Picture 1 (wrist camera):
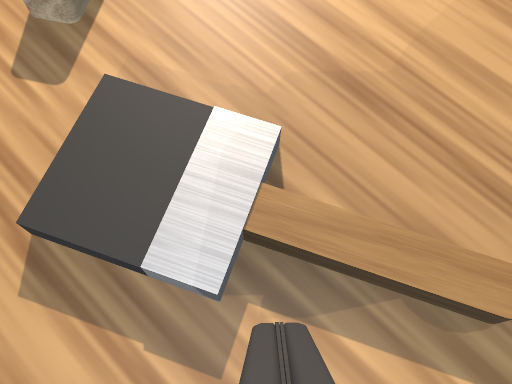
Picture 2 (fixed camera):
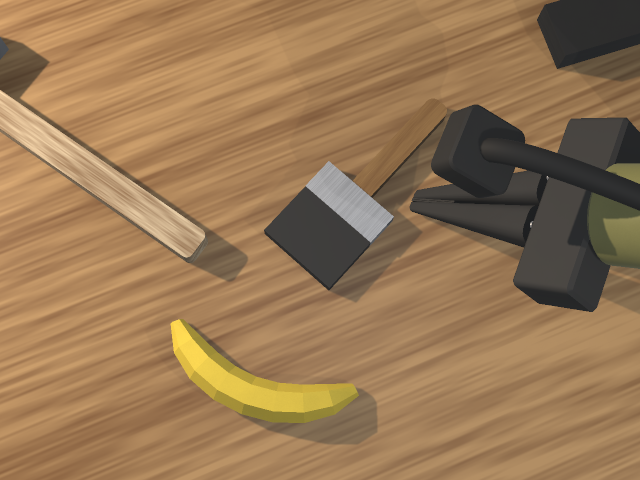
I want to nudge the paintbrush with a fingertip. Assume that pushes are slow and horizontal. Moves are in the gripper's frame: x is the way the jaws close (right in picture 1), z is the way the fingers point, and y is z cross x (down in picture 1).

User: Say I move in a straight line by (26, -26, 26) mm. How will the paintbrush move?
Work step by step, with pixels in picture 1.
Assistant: The push goes from (279, 327) to (348, 217).
In picture 1, it goes mostly up.
The center of mass is at (227, 203).
The push's line passes right of the center of mass.
Pushing up, right of the center of mass, turns it counterclockwise.
Answer: It slides, and turns counterclockwise by about 15° (seen from above).
